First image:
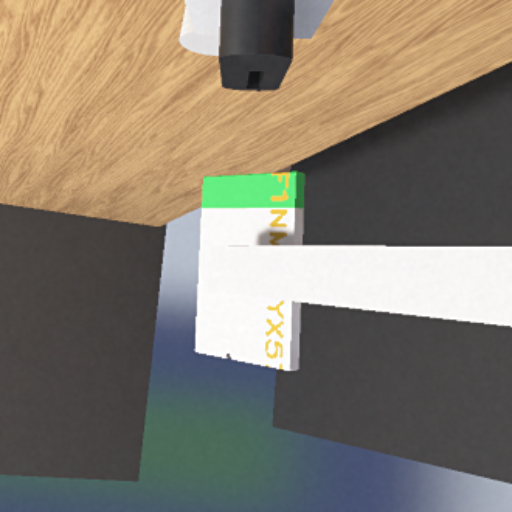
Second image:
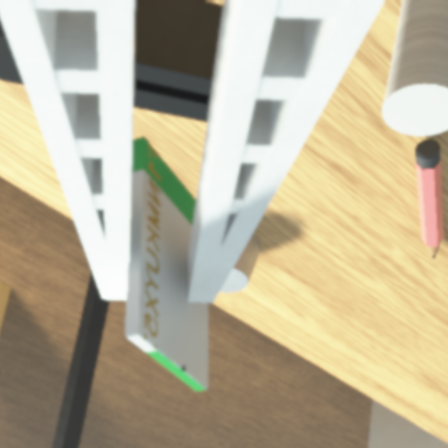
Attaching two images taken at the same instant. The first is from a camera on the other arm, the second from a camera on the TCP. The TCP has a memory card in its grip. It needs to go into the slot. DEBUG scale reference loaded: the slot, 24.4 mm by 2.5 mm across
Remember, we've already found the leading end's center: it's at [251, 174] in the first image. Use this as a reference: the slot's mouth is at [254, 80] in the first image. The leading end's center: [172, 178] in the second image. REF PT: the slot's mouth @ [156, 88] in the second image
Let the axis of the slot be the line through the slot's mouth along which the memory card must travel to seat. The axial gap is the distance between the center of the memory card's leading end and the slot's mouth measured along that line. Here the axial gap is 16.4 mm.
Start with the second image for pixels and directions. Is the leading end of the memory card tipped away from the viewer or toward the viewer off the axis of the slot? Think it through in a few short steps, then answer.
If it were straight, the memory card would be seen about 58° from end-on
It's seen about 57° from end-on
Its back end leans 58 - 57 = 1° toward the viewer, so its leading end points away from the viewer
Final answer: away
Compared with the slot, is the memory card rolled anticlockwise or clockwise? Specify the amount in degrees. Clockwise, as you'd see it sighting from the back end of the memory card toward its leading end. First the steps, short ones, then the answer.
Across its leading end, its midline runs from [166, 179] to [178, 176]
Matched to the slot, that would run from [170, 181] to [175, 174]
So it's rolled about 41° clockwise
Final answer: 41 degrees clockwise
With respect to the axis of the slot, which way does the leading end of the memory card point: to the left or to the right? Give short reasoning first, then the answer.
Leading end at [172, 178]
30 mm back along its center line: [169, 352]
If it were straight, that would be at [184, 354]
The difference has a component of 14.4 px to the left
At about 6.74 px/mm, that's 14.4 / 6.74 = 2.1 mm
Its back end leans asin(2.1 / 30) = 4° that way, so its leading end points to the right
Final answer: right
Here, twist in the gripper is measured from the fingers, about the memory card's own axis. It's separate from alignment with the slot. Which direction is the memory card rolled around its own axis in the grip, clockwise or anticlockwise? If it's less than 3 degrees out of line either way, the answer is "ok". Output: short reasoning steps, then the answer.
Across its leading end, its midline runs from [166, 179] to [178, 176]
Square in the fingers, that would run from [166, 178] to [179, 178]
So it's rolled about 28° anticlockwise
Final answer: anticlockwise
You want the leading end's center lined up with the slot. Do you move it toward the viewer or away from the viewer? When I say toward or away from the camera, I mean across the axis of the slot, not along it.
toward
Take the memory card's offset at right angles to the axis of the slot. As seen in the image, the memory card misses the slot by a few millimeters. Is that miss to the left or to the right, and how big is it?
To the right, 1.7 mm
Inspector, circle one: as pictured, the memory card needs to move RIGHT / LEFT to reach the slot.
Left
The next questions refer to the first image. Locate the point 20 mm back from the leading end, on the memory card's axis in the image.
[246, 289]
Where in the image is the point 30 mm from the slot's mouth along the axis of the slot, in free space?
[248, 252]
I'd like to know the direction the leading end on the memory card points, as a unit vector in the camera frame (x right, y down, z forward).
[0.04, -0.99, 0.13]
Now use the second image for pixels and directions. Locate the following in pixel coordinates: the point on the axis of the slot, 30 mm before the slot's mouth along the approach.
[166, 253]
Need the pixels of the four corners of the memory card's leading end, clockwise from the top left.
[131, 138], [144, 134], [208, 212], [196, 215]
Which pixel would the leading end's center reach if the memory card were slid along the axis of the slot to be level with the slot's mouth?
[166, 91]
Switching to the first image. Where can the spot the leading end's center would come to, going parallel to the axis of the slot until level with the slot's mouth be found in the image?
[254, 81]
